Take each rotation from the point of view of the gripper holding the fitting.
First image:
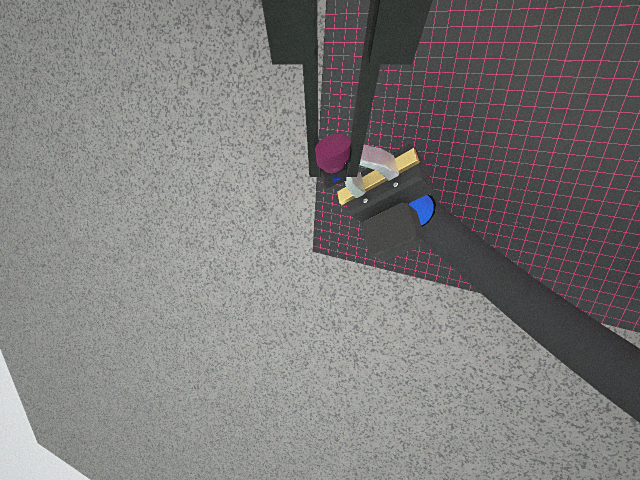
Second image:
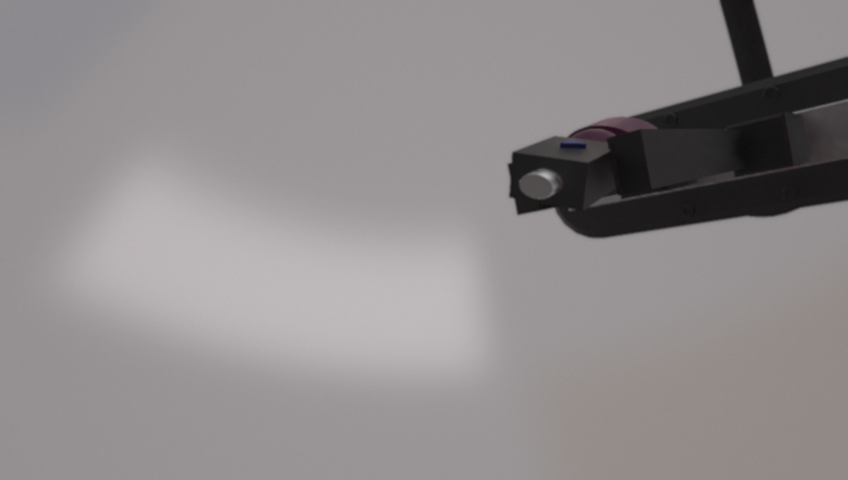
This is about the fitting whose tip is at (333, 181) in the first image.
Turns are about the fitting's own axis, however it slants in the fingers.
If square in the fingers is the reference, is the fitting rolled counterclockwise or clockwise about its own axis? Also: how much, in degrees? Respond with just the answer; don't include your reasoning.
Counterclockwise, 21°

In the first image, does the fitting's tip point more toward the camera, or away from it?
Away

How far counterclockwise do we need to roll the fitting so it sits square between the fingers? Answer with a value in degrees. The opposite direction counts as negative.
-21
